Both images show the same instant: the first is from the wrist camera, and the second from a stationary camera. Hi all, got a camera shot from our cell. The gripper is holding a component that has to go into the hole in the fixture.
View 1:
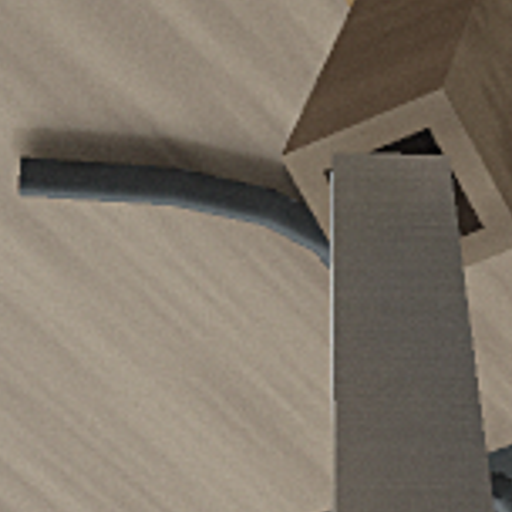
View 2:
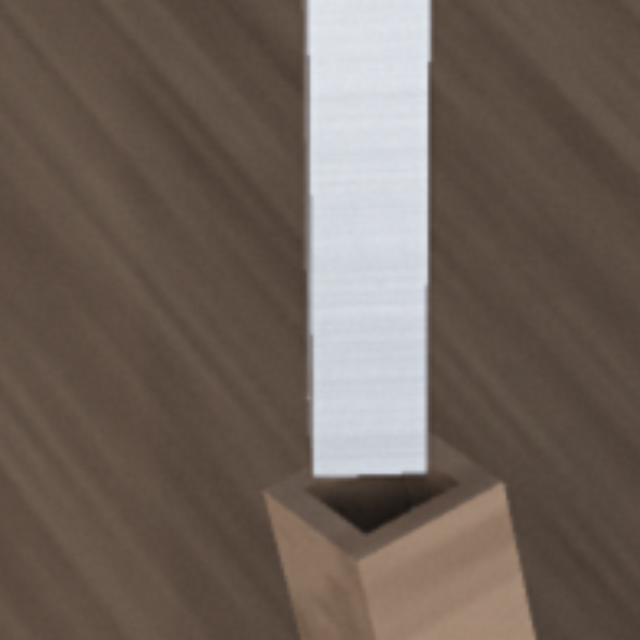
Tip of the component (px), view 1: (388, 208)
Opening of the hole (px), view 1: (403, 199)
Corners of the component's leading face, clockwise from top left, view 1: (331, 153), (449, 154), (445, 263), (329, 261)
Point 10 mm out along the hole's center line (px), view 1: (379, 265)
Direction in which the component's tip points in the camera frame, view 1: [0.01, -0.36, 0.93]
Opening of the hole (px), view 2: (381, 486)
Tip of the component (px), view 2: (365, 448)
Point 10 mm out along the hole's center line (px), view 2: (356, 376)
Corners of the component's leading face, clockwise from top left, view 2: (308, 424), (416, 420), (425, 472), (314, 476)
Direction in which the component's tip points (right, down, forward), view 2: [0.06, 0.87, 0.49]
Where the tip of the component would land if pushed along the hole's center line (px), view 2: (373, 481)
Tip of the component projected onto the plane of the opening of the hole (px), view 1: (396, 188)
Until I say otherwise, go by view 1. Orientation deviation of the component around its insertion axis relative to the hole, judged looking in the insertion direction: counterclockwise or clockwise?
clockwise
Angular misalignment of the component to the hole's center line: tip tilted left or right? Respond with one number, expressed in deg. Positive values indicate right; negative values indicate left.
-9
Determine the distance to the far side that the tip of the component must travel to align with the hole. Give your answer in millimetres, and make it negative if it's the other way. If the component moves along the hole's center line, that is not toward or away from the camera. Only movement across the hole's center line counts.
1
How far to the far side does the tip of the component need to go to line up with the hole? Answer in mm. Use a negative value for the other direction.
1
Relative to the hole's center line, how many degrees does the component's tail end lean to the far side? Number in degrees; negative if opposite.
-8
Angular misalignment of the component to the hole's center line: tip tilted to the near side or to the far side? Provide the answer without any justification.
Far side
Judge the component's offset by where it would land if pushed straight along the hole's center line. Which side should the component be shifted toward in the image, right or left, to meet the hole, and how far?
Right, 1 mm
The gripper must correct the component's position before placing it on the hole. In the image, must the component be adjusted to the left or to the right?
To the right
